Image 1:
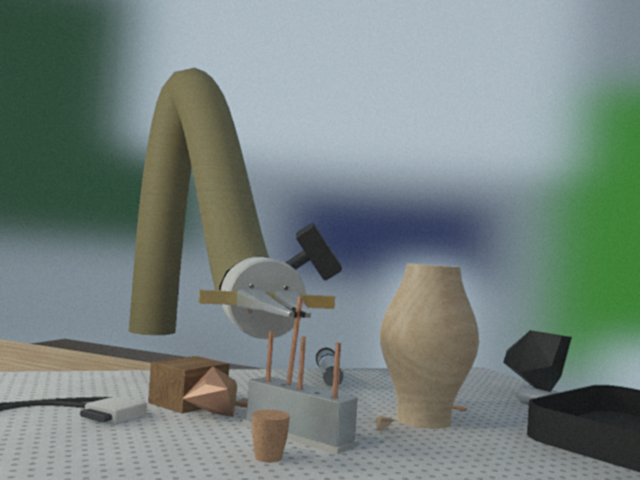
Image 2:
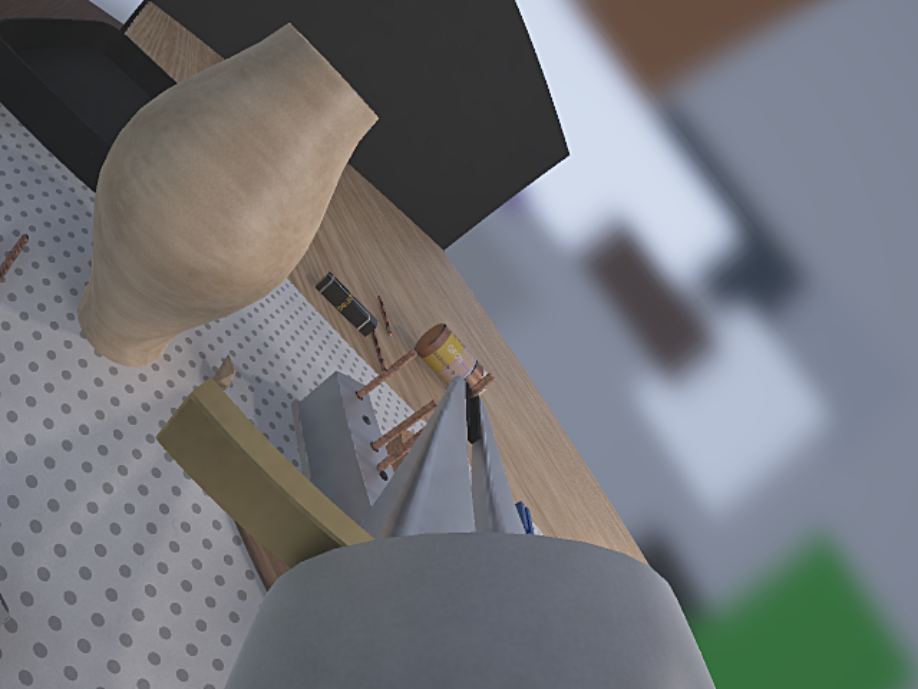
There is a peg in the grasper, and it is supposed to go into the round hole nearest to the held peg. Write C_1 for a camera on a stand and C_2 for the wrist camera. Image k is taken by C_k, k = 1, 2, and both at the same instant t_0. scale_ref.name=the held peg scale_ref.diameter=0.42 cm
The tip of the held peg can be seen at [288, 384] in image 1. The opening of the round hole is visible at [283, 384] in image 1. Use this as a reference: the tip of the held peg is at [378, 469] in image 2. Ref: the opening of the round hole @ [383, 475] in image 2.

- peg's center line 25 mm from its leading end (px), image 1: [293, 353]
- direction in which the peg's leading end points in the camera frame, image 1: [-0.14, 0.99, 0.04]
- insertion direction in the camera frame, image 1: [-0.07, 1.00, -0.02]
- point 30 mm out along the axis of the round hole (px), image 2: [432, 443]
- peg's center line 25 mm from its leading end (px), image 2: [416, 438]
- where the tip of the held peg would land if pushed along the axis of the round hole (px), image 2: [377, 469]
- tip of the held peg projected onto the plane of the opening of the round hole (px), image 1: [288, 385]
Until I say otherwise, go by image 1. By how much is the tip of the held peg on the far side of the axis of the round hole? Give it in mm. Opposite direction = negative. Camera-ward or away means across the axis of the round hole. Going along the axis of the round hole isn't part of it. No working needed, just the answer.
1.0
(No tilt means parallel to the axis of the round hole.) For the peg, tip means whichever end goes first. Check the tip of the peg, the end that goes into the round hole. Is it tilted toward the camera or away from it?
Away from it
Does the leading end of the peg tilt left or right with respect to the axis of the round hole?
left
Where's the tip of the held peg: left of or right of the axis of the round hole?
right
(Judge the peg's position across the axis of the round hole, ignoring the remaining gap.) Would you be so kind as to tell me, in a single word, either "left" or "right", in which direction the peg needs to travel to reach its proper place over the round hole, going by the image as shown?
left
